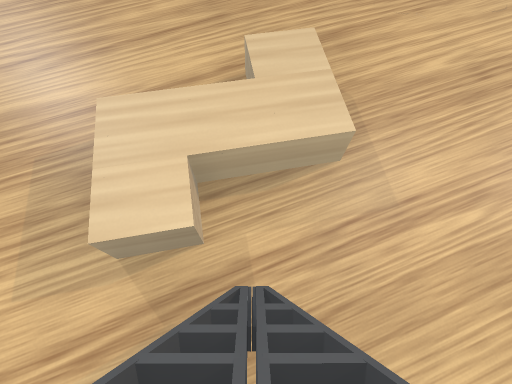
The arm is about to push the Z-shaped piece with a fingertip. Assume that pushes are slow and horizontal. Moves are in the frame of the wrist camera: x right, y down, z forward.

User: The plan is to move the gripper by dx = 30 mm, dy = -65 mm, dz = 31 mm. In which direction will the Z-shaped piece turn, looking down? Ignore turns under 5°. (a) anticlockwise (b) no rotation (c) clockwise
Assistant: a

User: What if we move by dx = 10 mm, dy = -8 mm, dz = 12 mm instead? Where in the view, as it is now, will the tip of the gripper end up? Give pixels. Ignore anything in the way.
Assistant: [282, 260]

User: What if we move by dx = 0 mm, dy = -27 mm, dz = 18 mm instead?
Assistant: [252, 201]
